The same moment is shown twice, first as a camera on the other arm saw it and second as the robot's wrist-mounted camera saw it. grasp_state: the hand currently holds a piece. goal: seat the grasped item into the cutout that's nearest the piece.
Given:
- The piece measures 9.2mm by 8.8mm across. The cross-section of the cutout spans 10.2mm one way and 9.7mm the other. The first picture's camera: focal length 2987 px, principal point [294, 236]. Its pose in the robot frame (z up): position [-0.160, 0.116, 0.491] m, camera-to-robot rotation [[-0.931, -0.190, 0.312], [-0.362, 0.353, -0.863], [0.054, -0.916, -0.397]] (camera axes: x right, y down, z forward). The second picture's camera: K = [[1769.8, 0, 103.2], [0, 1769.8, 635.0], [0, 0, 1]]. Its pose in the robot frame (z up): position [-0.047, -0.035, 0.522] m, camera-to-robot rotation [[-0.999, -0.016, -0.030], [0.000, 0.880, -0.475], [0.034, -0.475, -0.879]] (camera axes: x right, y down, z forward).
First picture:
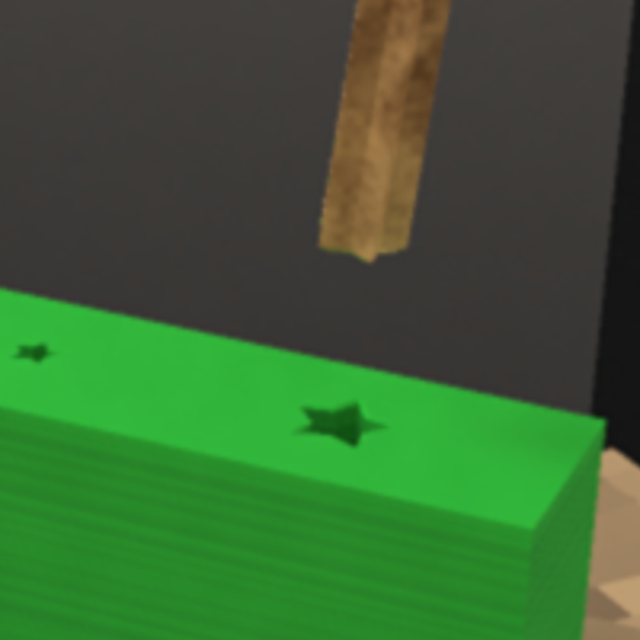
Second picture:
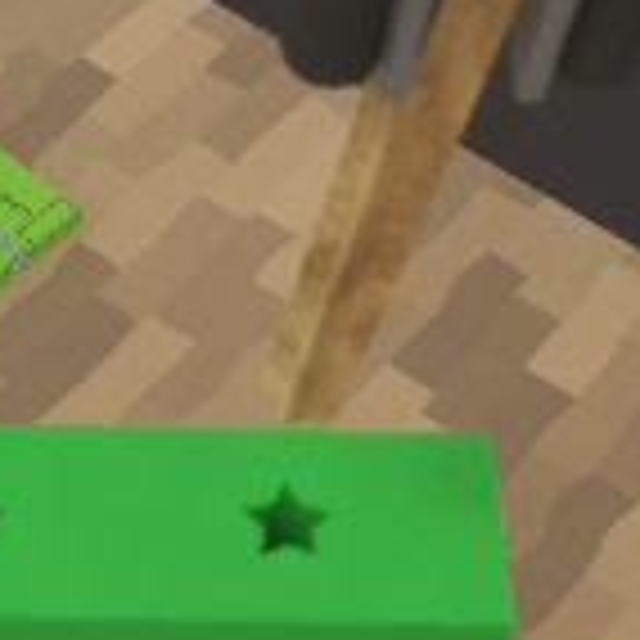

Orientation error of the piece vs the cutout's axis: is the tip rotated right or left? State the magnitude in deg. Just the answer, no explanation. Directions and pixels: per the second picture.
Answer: 6° left

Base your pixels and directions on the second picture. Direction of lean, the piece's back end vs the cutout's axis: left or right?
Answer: Right

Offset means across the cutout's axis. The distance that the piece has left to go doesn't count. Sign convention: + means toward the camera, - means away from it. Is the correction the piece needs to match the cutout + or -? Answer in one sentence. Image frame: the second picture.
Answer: The correction is +.

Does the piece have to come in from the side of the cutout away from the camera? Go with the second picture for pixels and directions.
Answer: Yes

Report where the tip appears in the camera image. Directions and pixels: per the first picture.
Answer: [357, 245]

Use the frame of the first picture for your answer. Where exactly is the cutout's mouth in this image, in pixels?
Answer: [340, 421]

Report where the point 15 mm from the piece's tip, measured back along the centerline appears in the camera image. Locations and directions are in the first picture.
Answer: [381, 109]

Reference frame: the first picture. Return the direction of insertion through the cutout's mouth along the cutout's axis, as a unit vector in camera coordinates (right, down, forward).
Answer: [-0.05, 0.92, 0.40]

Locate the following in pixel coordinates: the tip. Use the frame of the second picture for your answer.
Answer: [302, 401]

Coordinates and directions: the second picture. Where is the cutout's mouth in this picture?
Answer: [288, 521]

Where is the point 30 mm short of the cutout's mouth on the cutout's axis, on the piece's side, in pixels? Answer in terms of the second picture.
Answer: [327, 358]

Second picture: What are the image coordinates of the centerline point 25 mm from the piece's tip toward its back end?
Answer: [364, 244]

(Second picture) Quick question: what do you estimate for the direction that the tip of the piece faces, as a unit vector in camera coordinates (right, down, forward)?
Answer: [-0.13, 0.47, 0.87]

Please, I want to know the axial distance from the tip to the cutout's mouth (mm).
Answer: 18.0

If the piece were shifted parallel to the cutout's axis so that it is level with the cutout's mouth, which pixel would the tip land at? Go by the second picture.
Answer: [281, 495]

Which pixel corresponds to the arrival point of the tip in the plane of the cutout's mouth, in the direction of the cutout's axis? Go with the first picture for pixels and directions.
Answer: [346, 406]
